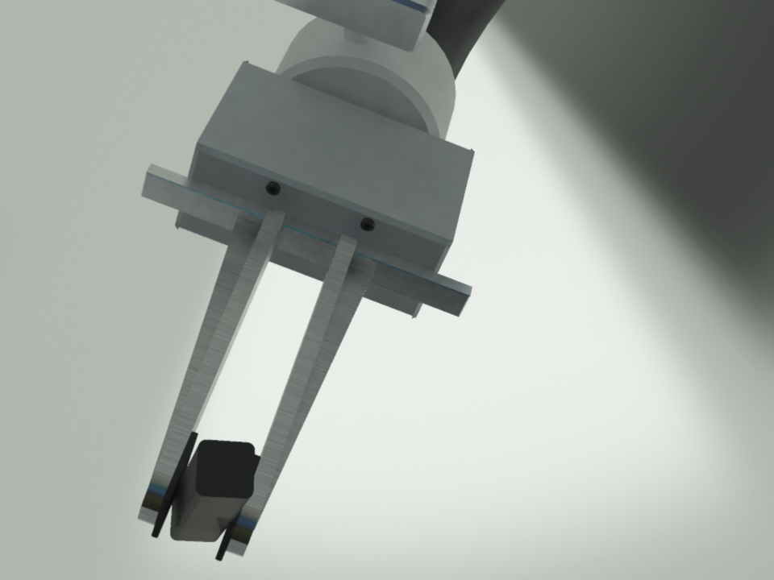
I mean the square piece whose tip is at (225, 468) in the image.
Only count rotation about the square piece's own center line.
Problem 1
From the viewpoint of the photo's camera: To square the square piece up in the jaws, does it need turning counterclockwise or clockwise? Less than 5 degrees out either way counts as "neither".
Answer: clockwise
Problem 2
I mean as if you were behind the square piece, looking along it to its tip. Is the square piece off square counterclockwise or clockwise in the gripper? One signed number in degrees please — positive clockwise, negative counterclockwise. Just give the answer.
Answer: 18
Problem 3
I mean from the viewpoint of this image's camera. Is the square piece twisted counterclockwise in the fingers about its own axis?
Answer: yes
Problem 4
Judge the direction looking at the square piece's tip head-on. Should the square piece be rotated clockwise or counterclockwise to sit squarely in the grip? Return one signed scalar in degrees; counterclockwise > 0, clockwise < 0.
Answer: -18
